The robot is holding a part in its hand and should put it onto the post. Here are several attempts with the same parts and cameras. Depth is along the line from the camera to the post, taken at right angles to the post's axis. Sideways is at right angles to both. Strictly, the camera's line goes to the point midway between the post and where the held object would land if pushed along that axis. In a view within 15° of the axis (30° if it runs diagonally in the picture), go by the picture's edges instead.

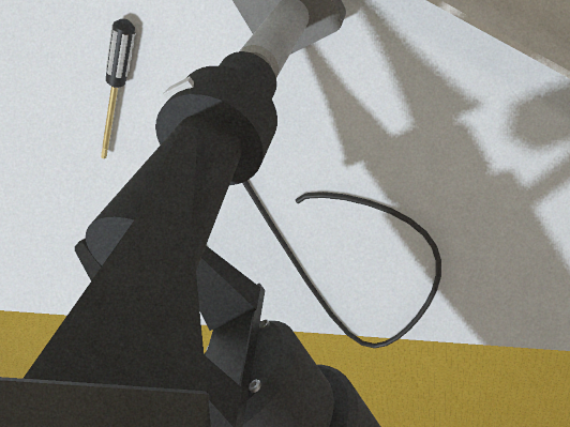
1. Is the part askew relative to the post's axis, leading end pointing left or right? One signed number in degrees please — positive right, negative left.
1
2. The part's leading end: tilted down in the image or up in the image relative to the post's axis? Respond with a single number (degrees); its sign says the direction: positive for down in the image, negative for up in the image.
-5
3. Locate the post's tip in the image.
(255, 69)
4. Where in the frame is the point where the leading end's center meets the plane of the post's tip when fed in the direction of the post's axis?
(254, 68)
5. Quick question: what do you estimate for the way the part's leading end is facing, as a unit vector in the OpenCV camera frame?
[0.22, -0.64, 0.73]

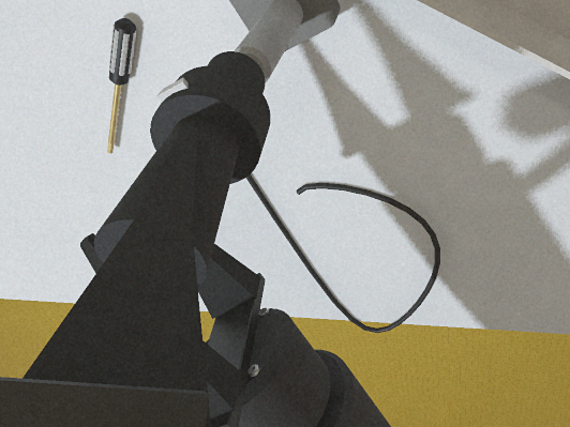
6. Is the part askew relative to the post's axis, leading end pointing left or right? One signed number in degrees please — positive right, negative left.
-5
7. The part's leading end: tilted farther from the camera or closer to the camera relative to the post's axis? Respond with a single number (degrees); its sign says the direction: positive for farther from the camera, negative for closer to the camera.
0
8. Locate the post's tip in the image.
(248, 69)
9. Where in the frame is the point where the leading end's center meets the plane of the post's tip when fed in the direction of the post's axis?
(247, 61)
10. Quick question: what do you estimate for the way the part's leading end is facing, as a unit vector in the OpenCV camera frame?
[0.14, -0.65, 0.75]

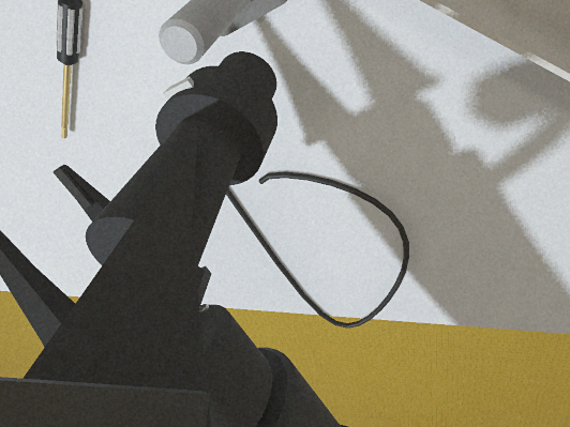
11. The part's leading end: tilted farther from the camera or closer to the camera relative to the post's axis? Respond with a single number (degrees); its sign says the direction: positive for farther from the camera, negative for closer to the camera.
-2
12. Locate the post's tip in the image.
(179, 44)
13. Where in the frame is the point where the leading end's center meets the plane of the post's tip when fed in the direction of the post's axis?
(248, 78)
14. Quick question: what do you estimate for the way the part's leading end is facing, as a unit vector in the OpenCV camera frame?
[0.22, -0.64, 0.73]

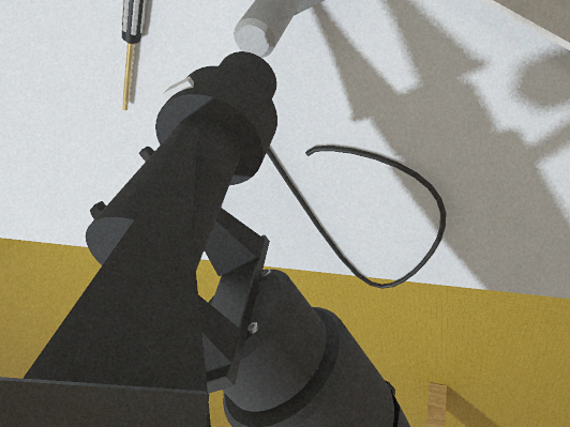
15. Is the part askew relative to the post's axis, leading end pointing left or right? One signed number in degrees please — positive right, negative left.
0
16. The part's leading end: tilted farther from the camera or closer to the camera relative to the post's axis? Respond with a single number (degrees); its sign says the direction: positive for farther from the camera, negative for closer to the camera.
4
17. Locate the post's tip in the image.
(252, 41)
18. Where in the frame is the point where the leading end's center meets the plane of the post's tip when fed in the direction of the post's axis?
(267, 48)
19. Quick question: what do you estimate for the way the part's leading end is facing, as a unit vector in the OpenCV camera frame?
[0.22, -0.64, 0.73]

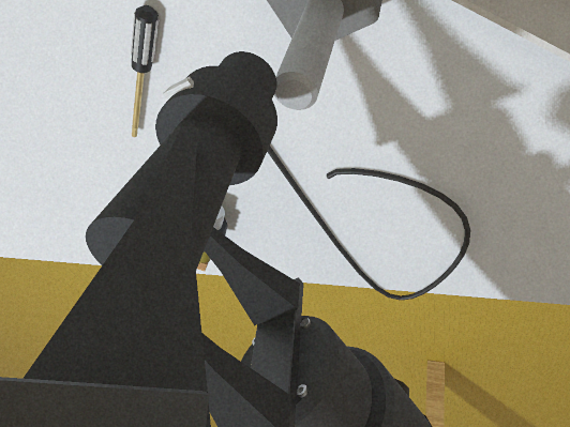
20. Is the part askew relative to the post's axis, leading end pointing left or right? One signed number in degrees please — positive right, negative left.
2
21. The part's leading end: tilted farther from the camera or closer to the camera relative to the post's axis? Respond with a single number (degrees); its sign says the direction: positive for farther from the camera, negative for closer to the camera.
5
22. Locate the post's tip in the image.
(293, 94)
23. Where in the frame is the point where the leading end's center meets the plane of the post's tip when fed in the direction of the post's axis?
(248, 77)
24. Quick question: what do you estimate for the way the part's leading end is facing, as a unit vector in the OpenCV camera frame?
[0.22, -0.64, 0.73]

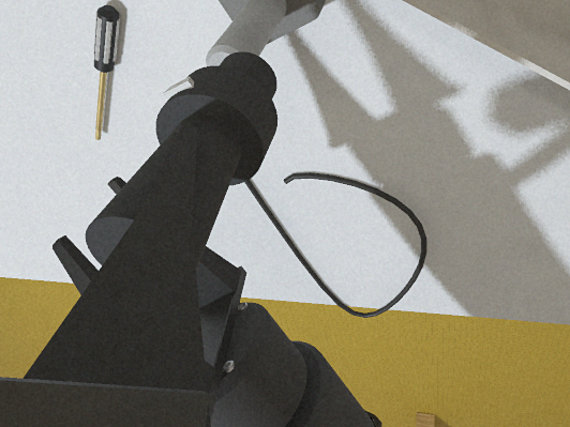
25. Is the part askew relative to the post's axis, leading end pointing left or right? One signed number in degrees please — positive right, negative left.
0
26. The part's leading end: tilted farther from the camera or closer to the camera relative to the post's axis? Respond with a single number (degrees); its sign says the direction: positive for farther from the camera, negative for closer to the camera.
0
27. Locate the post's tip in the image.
(225, 68)
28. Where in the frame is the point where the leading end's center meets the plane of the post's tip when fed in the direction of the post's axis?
(256, 65)
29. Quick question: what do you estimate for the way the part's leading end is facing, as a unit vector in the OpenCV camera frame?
[0.23, -0.64, 0.73]

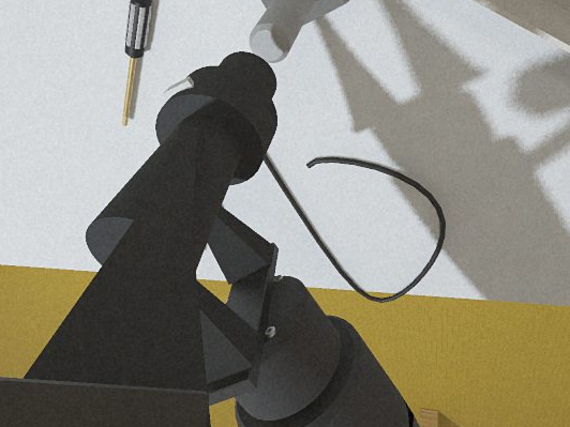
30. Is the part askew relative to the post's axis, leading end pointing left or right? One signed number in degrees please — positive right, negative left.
0
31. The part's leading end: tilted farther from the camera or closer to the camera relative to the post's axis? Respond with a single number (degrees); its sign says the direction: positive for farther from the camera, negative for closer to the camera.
0
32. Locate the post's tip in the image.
(267, 45)
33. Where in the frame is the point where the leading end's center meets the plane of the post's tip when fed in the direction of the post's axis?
(267, 45)
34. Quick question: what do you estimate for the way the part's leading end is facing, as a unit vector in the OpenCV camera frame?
[0.22, -0.64, 0.73]

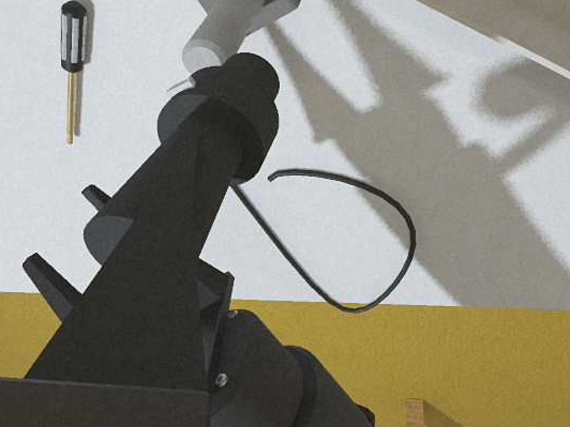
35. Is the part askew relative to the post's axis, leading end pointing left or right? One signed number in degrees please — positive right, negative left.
5
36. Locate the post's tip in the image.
(203, 63)
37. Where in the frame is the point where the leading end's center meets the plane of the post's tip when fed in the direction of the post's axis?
(251, 78)
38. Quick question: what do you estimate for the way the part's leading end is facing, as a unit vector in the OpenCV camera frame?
[0.24, -0.64, 0.73]
